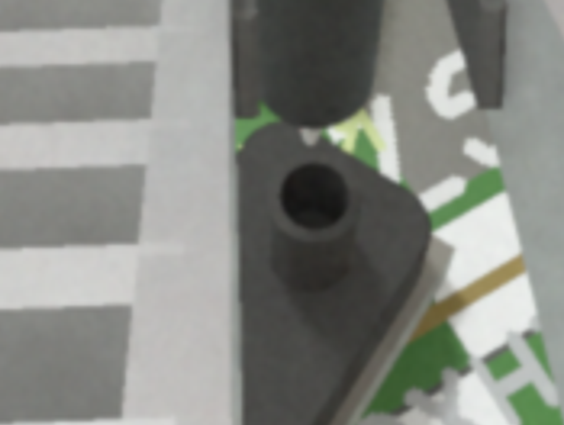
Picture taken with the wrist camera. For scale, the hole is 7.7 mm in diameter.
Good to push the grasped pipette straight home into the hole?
Not yet. Move the grasped pipette 1 mm right and 3 mm to the near side. Then push it straight in.
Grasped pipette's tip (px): (310, 138)
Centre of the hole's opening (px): (314, 196)
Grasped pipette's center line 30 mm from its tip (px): (317, 9)
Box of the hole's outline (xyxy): [279, 162, 349, 230]
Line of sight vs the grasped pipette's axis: 22°
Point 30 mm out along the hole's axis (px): (323, 81)
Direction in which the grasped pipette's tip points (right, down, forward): [0.01, 0.54, 0.84]
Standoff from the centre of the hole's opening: 8 mm
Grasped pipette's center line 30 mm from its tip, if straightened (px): (319, 9)
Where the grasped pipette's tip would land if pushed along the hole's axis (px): (308, 166)
